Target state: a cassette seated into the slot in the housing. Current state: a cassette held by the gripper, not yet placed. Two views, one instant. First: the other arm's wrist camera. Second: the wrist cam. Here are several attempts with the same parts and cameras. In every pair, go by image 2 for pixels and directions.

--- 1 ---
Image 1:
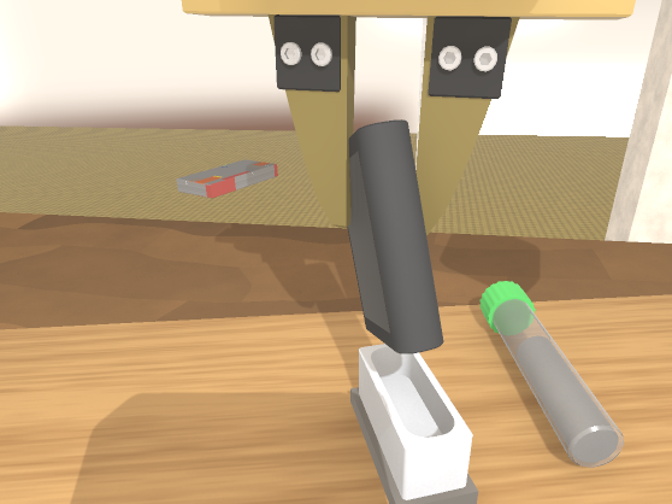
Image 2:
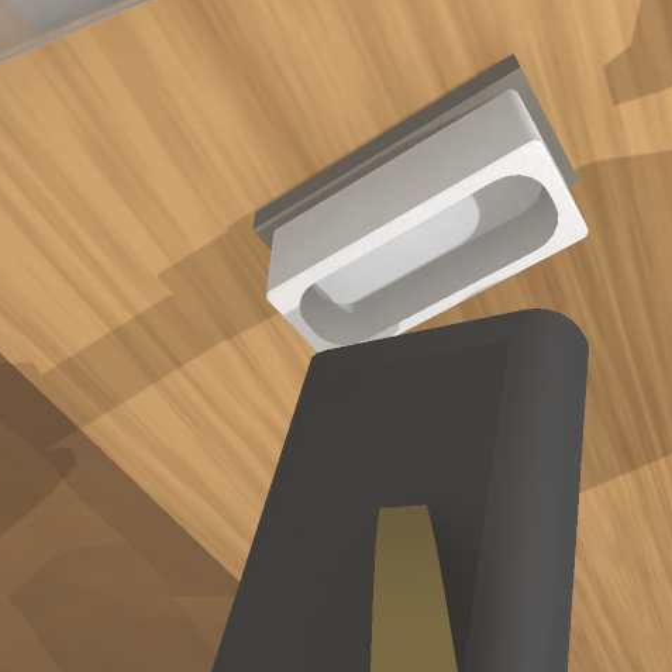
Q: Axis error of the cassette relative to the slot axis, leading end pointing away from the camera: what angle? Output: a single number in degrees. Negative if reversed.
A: -13
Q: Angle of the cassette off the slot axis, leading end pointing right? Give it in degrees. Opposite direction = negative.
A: 17
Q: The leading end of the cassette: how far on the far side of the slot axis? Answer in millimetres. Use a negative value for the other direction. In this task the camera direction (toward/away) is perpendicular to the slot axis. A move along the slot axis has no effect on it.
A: 3.2

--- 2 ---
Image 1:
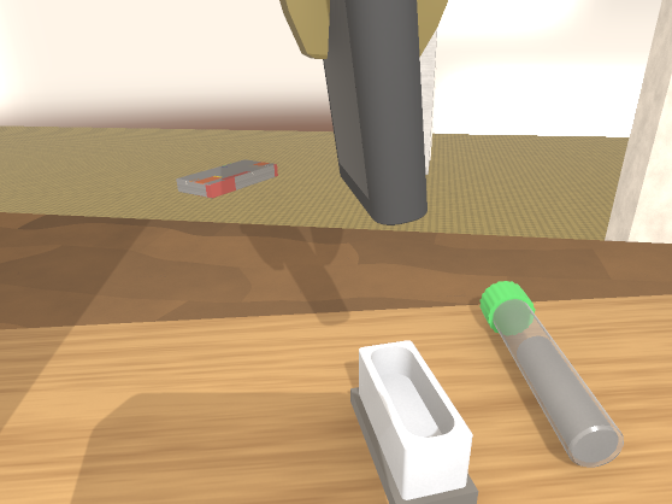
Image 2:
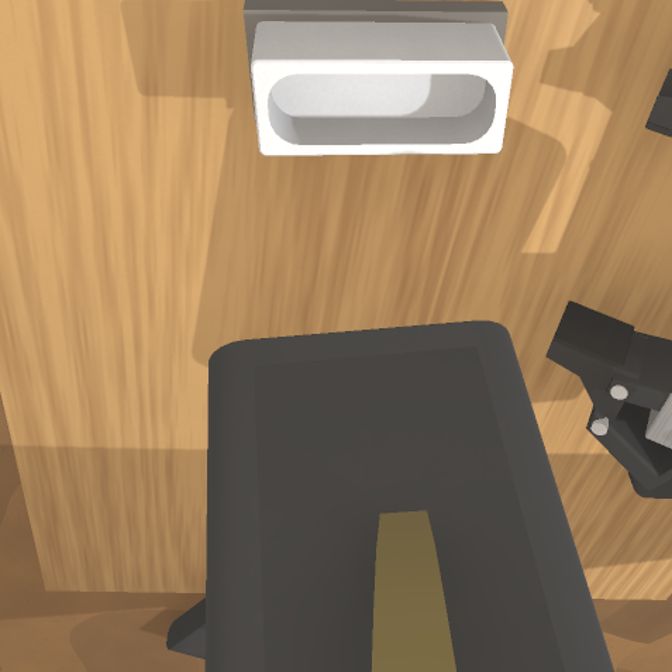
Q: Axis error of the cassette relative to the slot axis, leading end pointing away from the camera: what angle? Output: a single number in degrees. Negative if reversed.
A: -8
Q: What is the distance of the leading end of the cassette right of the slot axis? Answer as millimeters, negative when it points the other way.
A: -8.0
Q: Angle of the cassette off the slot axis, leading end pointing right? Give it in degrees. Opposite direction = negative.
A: -3
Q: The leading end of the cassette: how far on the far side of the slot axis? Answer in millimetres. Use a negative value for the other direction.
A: 7.7
